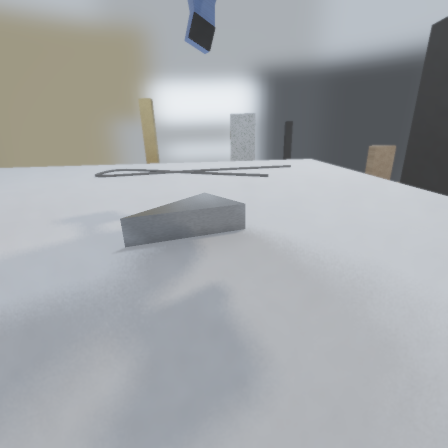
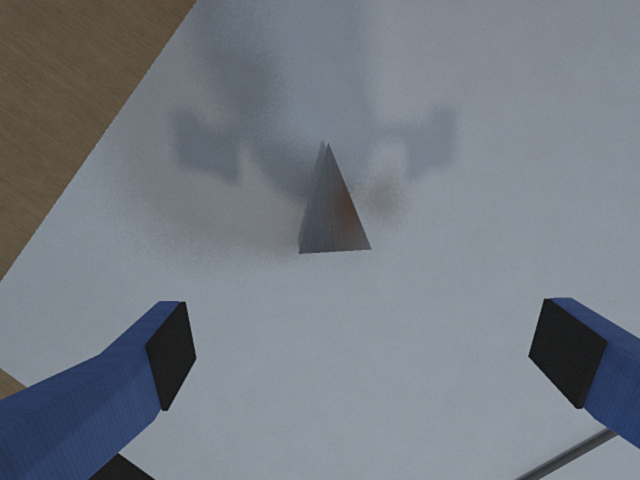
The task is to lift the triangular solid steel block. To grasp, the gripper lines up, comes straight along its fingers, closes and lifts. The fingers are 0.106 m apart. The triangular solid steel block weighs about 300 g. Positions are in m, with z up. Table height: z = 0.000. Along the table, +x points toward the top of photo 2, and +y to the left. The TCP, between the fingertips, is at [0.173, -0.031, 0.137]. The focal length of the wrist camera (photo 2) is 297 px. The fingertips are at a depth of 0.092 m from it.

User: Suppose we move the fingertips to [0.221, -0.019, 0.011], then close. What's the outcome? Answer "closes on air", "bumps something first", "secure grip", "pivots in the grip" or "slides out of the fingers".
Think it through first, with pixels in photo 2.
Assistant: Open fingertips: [250, 213] and [394, 211]
Their height above the table: 0.011 m
Way in: clear.
The fingers overlap it by 0.012 m from their tips.
Width at the pads: 0.041 m
Once gripped, the pads press on it about 20° from head-on.
Weight: about 300 g
Center of mass: [332, 216]
The pads can hold that.
Answer: secure grip
